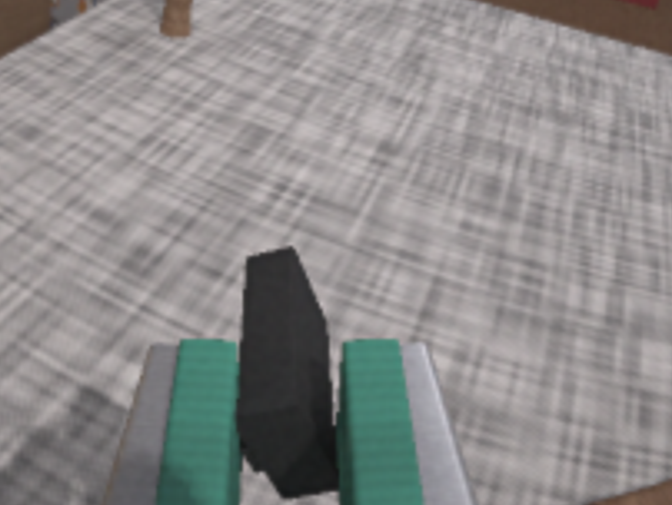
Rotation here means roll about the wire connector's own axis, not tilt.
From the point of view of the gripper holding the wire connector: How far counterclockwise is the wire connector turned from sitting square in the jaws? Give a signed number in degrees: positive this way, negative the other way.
18.2

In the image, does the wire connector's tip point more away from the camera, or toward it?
Away

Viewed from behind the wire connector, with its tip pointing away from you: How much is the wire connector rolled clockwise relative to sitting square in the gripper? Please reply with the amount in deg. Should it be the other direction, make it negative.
-18.2

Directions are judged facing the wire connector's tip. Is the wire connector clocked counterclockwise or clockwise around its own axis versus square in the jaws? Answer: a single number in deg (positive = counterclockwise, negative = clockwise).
-18.2
